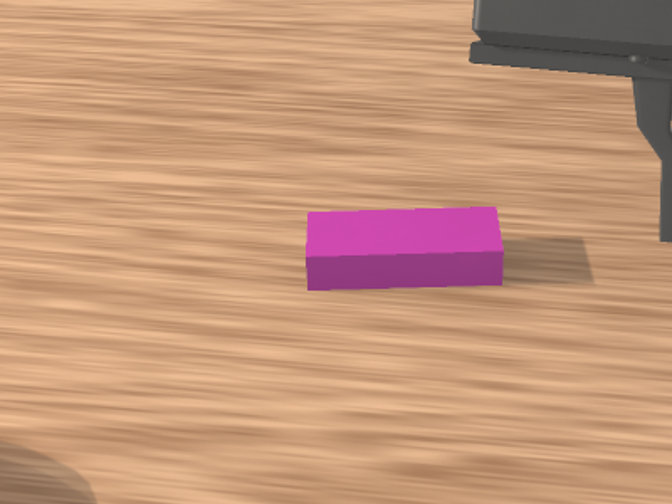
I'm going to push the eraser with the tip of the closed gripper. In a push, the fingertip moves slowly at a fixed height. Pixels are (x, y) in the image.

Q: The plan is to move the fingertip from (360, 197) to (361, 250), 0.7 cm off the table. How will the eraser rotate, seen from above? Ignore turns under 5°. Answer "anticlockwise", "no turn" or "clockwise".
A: anticlockwise
